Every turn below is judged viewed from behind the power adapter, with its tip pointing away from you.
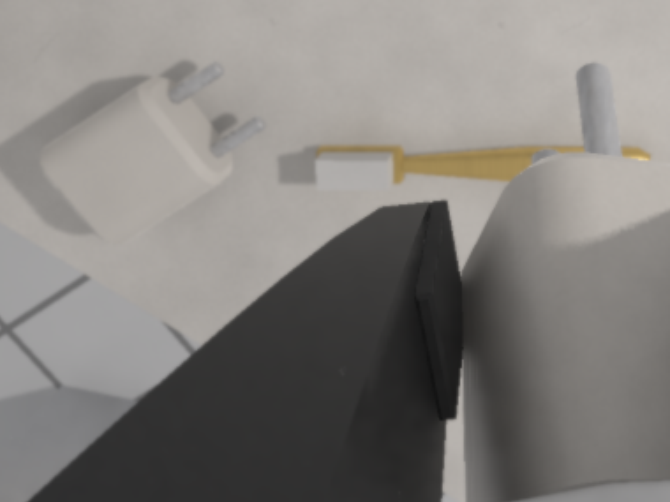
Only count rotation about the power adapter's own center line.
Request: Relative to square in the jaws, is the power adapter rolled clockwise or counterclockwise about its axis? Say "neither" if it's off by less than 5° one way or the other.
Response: Clockwise
